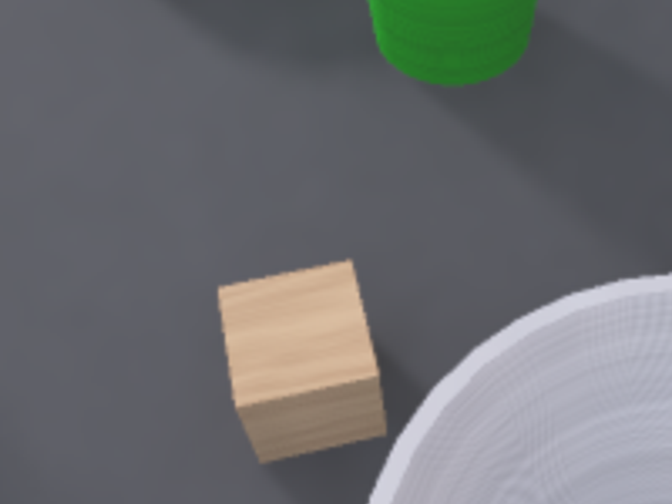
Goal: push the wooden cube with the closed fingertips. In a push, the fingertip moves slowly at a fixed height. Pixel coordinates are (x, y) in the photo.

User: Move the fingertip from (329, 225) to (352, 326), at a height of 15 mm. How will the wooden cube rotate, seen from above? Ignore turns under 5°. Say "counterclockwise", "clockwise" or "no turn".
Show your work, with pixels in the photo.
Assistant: In the photo, it goes mostly down.
The center of mass is at (305, 363).
The push's line passes right of the center of mass.
Pushing down, right of the center of mass, turns it clockwise.
Answer: clockwise
